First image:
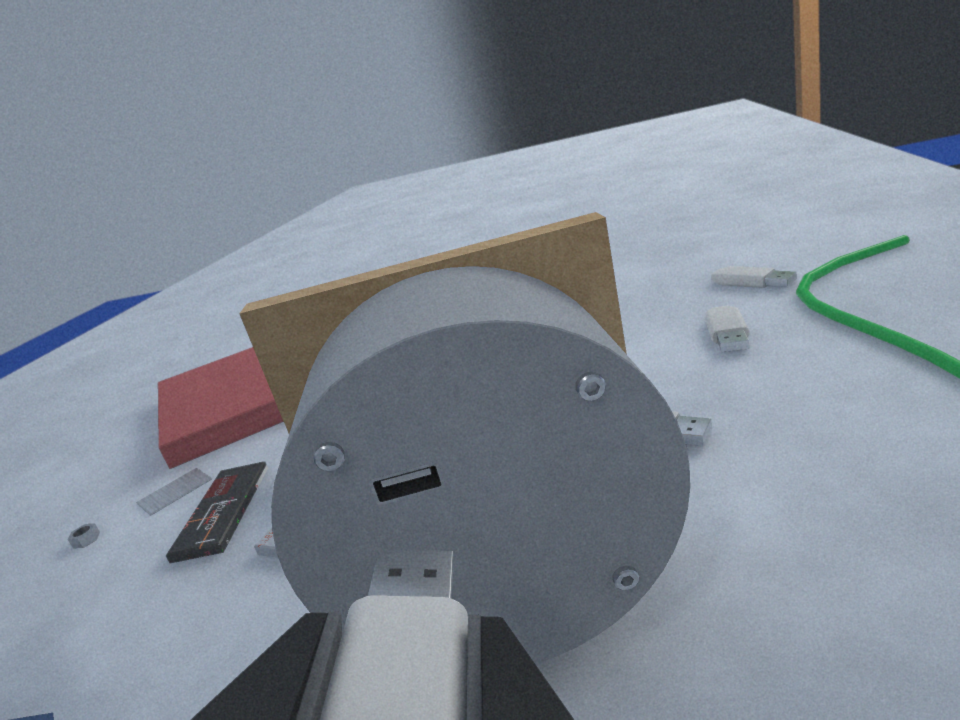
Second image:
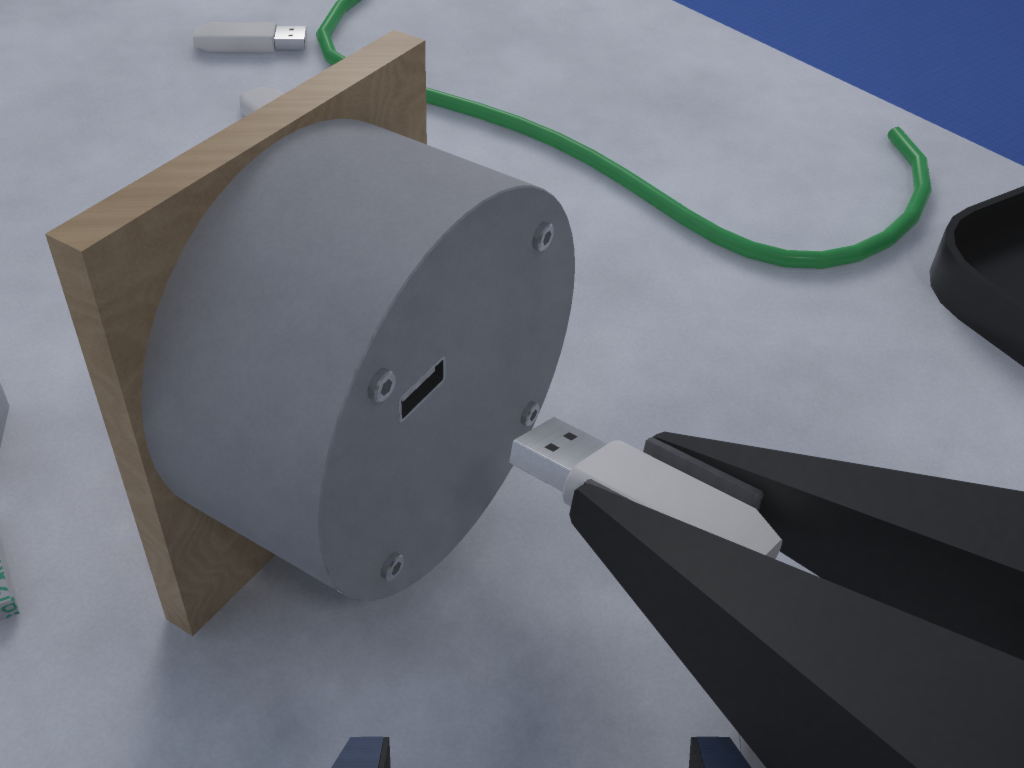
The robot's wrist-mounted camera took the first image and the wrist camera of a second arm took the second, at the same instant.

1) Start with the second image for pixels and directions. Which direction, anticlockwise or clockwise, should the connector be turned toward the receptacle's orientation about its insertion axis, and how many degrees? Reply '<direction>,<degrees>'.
anticlockwise,15
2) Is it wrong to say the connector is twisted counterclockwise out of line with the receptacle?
Yes
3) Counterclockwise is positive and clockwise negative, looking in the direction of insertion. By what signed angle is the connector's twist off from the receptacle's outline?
-15°
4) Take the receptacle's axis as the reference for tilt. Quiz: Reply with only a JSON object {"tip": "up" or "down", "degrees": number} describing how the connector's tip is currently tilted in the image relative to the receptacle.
{"tip": "up", "degrees": 2}
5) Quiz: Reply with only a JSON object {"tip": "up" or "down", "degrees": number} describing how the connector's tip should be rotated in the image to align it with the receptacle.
{"tip": "down", "degrees": 2}
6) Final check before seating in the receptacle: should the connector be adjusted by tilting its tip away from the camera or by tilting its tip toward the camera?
It should be adjusted by tilting its tip 7° toward the camera.
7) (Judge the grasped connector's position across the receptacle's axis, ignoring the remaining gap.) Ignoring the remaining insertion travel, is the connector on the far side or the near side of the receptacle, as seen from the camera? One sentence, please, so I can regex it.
It is on the far side.
